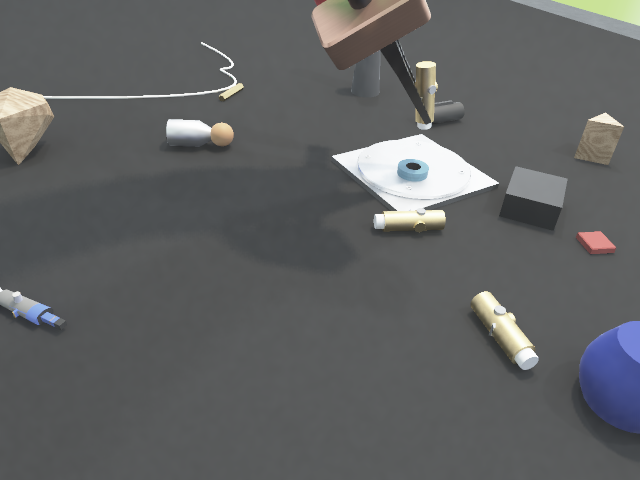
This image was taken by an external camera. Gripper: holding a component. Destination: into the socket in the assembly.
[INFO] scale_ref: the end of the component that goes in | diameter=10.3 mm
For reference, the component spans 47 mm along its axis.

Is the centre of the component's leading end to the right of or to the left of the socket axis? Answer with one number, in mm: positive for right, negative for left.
3.1
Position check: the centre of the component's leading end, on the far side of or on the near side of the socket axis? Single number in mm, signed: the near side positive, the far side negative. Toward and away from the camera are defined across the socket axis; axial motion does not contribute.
-10.7
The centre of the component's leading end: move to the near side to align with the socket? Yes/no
yes
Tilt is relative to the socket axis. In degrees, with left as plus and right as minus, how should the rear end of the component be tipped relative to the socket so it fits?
-8°
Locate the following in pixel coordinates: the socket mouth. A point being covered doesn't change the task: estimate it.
[413, 166]
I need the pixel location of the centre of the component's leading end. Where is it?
[424, 126]
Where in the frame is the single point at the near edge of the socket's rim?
[412, 169]
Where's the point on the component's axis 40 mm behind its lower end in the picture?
[425, 74]
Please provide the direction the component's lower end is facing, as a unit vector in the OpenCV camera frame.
[0.10, 0.80, 0.59]
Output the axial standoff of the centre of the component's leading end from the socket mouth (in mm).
28.8 mm
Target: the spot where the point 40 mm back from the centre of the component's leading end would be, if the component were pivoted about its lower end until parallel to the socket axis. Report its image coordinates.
[433, 74]
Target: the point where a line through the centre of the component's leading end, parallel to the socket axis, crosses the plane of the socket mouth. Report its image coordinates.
[418, 160]
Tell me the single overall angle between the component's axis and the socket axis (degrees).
8°
